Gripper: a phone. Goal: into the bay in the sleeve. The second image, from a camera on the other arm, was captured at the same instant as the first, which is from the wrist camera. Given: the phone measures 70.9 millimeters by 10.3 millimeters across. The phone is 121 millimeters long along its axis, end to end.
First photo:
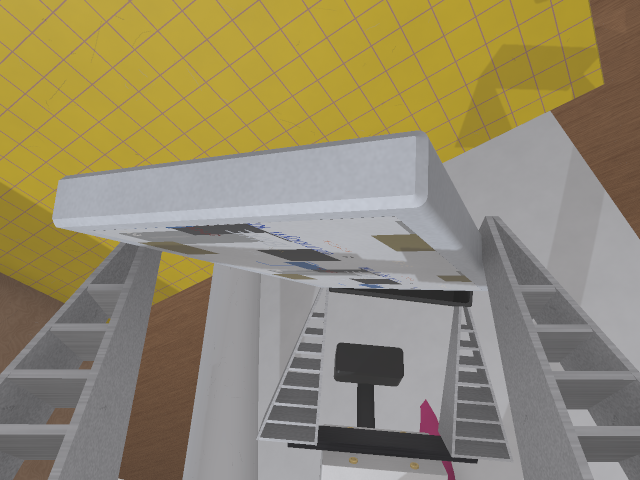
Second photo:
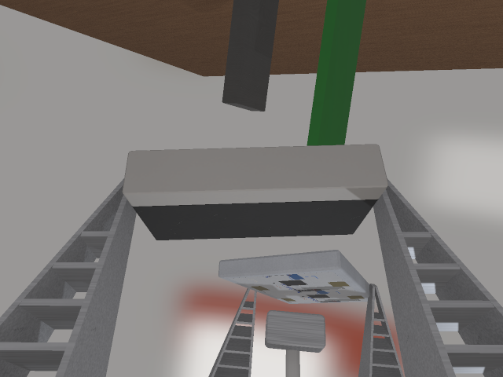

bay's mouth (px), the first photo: [402, 284]
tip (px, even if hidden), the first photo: [401, 276]
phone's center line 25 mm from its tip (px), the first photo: [382, 268]
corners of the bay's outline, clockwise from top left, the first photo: [335, 265], [470, 281], [469, 303], [333, 287]
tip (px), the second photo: [274, 263]
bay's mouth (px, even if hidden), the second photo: [254, 219]
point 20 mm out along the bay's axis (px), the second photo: [254, 237]
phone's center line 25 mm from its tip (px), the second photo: [289, 273]
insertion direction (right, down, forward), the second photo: [0.00, -0.47, -0.89]
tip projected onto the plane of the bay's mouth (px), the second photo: [282, 220]
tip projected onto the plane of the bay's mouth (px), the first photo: [381, 283]
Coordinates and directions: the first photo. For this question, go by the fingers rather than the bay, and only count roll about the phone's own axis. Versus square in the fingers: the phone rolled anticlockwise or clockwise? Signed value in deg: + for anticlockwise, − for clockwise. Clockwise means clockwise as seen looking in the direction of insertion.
-4
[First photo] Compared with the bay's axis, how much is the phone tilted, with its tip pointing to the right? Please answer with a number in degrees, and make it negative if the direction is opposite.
25
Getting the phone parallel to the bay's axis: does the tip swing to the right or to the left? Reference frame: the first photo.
left
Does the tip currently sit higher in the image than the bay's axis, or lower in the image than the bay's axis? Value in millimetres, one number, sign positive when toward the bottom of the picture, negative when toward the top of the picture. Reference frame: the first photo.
-0.8
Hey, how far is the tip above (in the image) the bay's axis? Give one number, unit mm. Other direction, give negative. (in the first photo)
0.8
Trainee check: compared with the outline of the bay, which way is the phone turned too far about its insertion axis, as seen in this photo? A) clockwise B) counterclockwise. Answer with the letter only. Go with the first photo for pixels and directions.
B
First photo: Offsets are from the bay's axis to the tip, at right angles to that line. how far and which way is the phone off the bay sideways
11.0 mm left
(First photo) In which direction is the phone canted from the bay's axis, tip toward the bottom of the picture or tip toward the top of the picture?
down
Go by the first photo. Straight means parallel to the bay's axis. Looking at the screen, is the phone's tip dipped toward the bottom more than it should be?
Yes
